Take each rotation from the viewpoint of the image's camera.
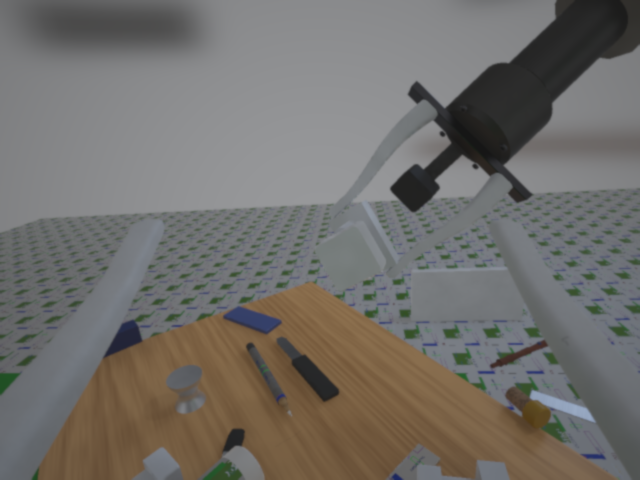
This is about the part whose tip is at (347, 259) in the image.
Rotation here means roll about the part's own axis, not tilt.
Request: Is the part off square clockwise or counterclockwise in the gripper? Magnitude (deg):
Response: clockwise, 15°
